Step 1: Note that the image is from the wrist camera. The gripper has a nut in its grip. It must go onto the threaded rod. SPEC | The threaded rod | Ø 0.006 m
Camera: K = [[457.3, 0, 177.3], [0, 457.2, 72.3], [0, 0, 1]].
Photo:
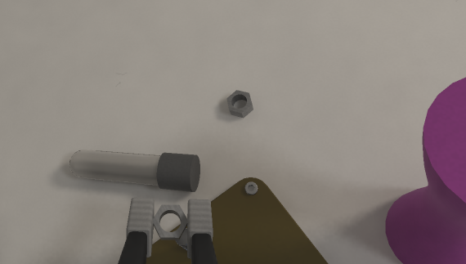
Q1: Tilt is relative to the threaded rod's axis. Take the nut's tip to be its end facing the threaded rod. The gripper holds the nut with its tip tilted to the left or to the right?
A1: The tip is tilted to the left.

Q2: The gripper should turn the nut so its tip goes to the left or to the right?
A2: So the tip goes to the right.

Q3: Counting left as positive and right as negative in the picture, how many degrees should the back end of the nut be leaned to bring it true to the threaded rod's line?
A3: 16.1°

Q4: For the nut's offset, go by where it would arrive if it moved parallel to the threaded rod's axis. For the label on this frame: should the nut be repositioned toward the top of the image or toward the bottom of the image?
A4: Bottom

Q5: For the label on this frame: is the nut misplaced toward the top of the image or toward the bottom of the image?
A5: Top

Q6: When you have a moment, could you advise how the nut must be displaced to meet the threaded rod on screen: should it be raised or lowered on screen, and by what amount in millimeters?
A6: Lowered, 2.3 mm

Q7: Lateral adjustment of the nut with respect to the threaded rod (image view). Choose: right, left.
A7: Right

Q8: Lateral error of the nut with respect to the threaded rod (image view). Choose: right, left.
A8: Left
